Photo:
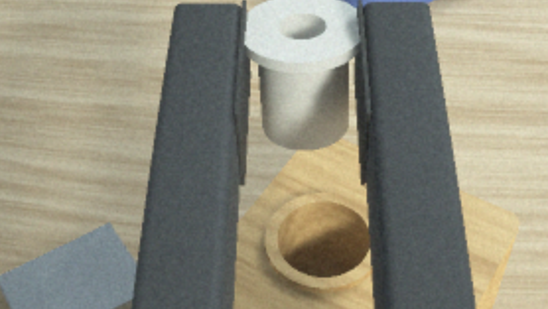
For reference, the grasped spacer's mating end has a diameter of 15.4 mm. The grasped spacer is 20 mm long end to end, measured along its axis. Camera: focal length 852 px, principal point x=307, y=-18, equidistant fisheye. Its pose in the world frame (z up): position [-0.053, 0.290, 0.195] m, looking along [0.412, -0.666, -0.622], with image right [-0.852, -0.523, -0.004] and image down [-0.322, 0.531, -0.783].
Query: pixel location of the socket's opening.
x=323, y=238
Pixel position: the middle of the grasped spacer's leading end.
x=305, y=122
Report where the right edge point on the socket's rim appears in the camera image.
x=370, y=238
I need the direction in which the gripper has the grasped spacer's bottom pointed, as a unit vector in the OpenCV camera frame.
[0.03, 0.87, 0.49]
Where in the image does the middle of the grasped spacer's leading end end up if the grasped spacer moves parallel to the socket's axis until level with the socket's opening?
x=306, y=222
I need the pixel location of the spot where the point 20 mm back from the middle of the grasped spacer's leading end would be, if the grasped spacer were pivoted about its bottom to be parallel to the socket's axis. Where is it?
x=305, y=38
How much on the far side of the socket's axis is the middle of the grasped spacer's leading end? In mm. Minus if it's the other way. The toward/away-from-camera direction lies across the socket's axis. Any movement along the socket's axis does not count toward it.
+3.9
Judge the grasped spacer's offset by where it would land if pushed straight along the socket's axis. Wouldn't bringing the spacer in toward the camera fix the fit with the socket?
Yes
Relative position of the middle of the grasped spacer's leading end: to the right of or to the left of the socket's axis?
Left
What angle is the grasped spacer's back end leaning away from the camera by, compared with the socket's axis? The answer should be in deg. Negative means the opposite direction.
+8.9
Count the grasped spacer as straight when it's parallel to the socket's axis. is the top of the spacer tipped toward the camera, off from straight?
no
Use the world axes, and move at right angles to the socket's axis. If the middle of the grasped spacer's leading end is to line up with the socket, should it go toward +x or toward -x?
-x
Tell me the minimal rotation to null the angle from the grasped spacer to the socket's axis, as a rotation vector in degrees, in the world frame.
[-7, -6, 0]
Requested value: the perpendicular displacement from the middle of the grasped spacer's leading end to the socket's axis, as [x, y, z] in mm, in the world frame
[-5.0, 1.5, 0.0]
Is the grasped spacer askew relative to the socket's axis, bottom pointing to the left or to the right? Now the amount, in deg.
Right, 1.4 degrees
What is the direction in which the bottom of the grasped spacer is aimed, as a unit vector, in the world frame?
[-0.10, 0.12, -0.99]
